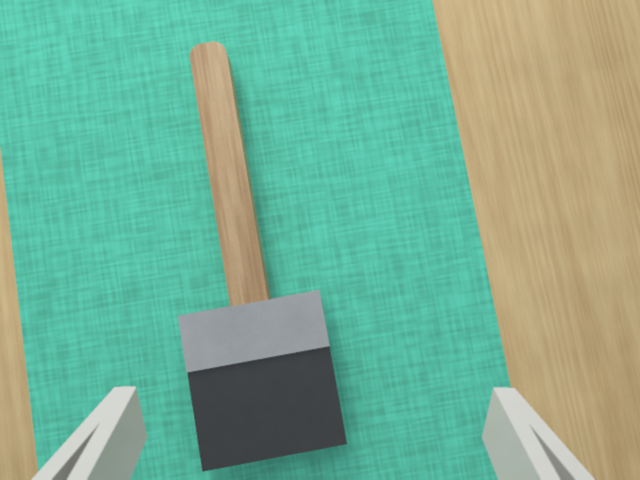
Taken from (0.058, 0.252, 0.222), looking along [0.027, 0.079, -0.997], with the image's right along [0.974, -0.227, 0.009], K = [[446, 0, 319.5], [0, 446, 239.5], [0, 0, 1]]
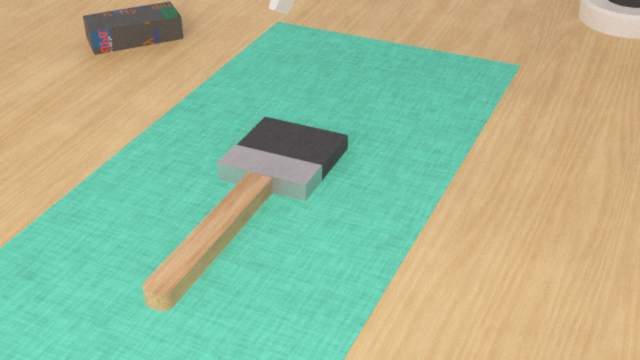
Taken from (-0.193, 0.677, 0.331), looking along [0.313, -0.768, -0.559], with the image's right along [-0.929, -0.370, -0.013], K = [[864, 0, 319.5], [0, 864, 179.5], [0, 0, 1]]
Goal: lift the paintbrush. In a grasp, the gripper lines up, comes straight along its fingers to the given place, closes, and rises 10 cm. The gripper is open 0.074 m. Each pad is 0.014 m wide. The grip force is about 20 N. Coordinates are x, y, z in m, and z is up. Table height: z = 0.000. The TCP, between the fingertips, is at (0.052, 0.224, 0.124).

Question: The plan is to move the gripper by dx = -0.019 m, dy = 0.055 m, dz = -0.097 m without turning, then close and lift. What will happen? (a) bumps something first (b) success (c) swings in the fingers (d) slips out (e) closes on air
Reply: e

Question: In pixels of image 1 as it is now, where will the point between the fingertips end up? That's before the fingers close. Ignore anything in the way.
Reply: (244, 230)

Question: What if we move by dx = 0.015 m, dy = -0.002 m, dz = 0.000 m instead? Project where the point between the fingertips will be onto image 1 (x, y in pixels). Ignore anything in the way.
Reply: (383, 404)
